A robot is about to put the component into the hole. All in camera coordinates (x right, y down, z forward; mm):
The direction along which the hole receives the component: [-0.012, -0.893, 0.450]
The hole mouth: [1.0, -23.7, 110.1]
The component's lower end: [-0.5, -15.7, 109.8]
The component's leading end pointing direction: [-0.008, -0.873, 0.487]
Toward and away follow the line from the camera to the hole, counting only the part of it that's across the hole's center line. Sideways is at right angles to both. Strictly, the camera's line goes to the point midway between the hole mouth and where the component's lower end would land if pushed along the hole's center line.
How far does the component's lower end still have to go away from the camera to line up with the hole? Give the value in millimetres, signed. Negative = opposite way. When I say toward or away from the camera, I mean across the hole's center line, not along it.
-3.3

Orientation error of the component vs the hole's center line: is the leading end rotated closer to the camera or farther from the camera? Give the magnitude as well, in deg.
farther, 2 degrees

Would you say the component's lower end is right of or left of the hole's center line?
left

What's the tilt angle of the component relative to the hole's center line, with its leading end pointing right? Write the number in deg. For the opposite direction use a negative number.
0
